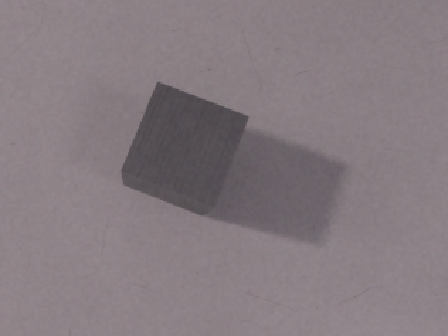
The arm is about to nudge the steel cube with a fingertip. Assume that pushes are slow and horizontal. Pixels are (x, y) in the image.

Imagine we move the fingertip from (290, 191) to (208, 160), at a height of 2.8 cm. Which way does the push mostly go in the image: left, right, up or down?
left

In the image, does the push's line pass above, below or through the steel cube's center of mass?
Through it

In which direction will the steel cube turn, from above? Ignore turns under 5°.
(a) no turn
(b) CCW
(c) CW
a
